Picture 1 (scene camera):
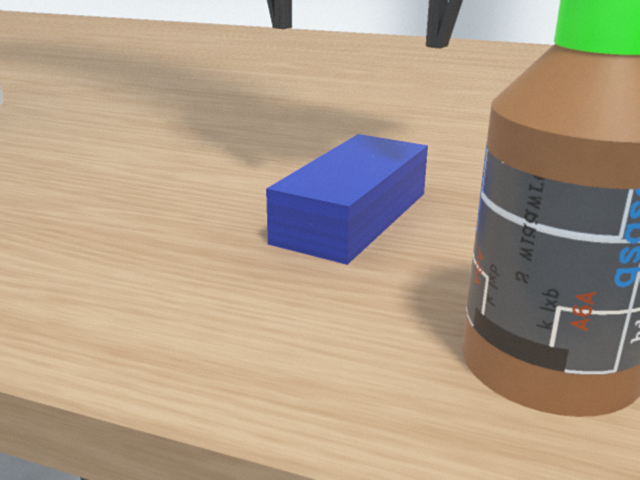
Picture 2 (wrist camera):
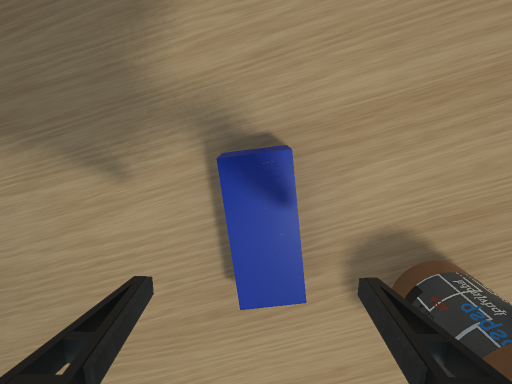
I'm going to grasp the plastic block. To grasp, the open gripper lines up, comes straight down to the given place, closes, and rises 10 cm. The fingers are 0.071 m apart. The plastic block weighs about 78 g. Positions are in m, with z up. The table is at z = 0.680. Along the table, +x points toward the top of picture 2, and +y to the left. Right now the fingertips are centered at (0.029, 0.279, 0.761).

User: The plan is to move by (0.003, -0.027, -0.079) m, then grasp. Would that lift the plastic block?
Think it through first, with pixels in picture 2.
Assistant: Open fingertips: (242, 209) and (358, 210)
Their height above the table: 0.002 m
Way in: a finger hits the plastic block at (236, 227).
Answer: No.

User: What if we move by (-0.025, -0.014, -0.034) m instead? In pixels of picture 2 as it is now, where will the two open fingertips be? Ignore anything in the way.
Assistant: (211, 293) and (359, 294)
